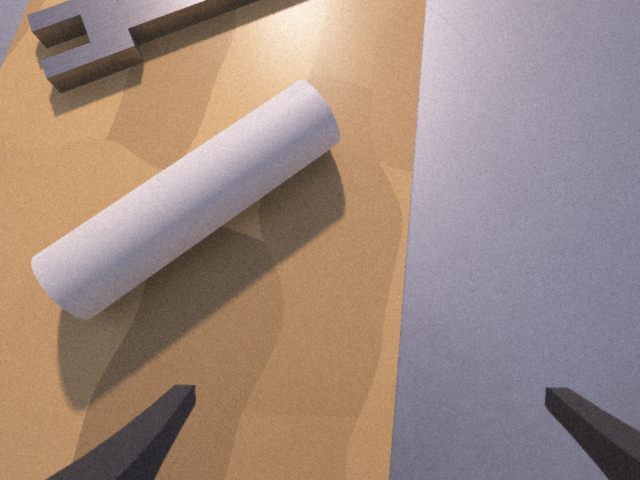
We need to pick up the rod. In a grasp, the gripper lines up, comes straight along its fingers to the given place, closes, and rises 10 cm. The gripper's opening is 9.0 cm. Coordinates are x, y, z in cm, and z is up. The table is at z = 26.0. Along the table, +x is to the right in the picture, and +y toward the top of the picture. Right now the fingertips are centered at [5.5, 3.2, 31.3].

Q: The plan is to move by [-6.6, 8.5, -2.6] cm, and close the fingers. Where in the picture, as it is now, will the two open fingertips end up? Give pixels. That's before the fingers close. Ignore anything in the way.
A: [65, 153] and [299, 151]

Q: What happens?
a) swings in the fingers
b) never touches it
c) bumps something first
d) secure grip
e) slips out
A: e

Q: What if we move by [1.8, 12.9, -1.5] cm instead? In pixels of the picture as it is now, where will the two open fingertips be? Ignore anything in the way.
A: [284, 34] and [520, 31]

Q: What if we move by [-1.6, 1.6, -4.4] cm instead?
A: [192, 339] and [433, 340]

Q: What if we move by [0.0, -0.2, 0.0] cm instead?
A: [194, 402] and [546, 405]
